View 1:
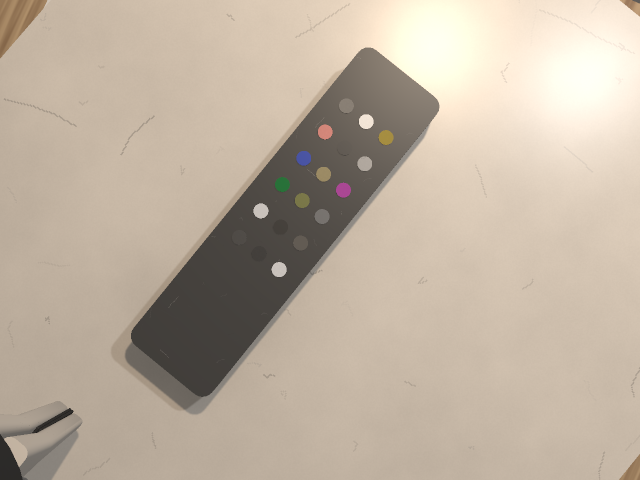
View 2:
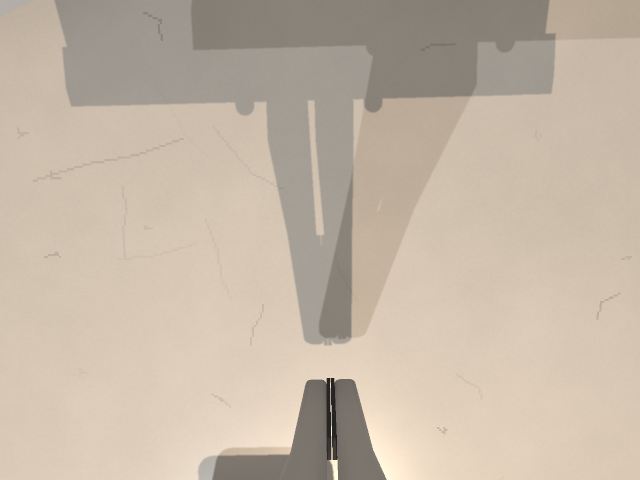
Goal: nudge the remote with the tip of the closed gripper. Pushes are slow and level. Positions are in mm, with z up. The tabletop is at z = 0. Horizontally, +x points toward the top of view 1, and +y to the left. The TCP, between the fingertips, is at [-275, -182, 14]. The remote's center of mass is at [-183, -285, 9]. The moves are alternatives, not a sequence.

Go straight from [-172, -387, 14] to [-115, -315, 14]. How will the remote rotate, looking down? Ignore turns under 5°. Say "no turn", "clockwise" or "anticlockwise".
anticlockwise

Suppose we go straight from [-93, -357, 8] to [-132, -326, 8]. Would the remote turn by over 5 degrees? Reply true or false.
false

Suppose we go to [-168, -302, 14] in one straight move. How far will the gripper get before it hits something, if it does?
About 45 mm

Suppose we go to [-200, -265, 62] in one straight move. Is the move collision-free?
Yes

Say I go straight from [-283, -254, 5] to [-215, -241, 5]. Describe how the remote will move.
It slides, and turns clockwise by about 20° (seen from above).

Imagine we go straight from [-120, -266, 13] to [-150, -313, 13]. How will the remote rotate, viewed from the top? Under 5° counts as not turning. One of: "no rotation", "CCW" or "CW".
CW
